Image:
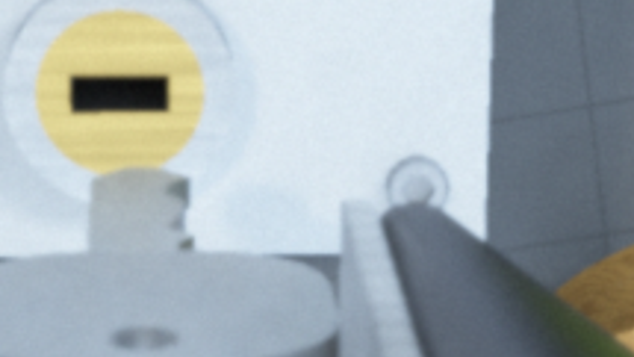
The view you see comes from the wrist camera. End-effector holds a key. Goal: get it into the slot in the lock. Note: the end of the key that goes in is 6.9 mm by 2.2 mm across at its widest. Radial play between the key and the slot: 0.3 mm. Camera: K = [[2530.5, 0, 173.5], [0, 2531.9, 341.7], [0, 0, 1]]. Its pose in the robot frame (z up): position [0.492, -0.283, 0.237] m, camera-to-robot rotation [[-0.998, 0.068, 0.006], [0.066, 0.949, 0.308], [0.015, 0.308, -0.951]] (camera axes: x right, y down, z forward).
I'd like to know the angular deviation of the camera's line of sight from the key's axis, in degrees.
14.3

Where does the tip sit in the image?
(141, 182)

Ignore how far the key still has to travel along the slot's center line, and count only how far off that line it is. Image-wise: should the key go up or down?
Up

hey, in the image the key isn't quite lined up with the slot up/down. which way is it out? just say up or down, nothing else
down

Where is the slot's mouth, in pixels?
(119, 93)

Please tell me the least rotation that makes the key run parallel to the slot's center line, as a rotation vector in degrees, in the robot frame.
[0, 0, 0]

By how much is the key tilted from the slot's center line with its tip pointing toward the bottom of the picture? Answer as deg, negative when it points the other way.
0.0

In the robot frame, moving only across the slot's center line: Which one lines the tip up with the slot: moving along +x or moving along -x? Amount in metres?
0.0014 m +x

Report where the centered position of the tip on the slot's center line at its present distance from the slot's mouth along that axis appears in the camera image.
(118, 144)

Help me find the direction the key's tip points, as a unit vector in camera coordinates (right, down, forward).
[-0.02, -0.31, 0.95]

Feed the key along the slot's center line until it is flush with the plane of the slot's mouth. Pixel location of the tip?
(140, 129)

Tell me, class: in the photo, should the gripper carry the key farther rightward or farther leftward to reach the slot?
It should carry it farther leftward.

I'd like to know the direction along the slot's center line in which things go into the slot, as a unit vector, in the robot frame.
[0.00, 0.00, -1.00]

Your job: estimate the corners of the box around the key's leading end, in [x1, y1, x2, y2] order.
[126, 166, 156, 197]

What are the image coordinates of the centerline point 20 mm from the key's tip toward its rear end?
(142, 261)
